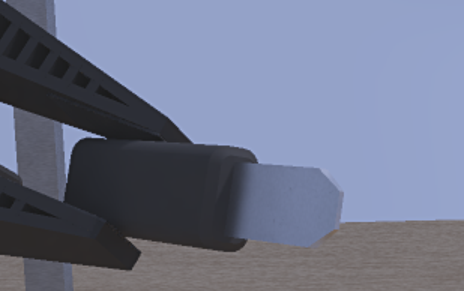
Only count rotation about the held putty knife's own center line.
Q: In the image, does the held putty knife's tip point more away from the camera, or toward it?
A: toward
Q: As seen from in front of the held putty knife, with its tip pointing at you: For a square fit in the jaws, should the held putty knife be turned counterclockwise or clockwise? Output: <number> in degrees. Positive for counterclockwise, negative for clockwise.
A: -24
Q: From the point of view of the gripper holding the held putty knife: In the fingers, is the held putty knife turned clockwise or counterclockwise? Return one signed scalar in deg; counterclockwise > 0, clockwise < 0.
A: -24
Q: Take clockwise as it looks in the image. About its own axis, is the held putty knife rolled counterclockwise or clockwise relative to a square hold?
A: counterclockwise
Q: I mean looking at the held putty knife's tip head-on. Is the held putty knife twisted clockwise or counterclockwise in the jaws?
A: counterclockwise
